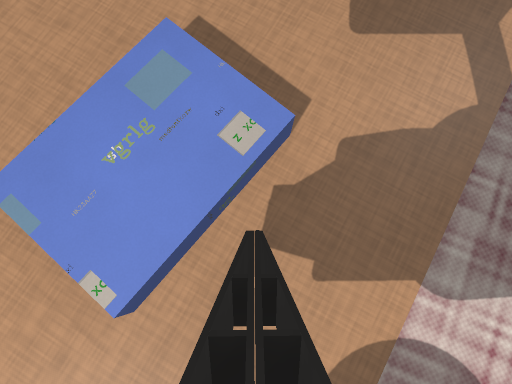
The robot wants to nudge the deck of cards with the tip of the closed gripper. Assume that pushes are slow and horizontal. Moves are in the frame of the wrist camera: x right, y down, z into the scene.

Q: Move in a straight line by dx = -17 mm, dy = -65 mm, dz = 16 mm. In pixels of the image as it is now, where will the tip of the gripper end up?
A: (213, 83)

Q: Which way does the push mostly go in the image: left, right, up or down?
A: up

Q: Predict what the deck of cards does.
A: It slides, and turns counterclockwise by about 35° (seen from above).

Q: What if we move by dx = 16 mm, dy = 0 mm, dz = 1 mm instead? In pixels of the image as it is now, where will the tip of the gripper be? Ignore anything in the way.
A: (298, 246)

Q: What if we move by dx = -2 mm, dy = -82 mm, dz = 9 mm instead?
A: (250, 35)

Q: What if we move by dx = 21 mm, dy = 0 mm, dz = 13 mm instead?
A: (306, 241)
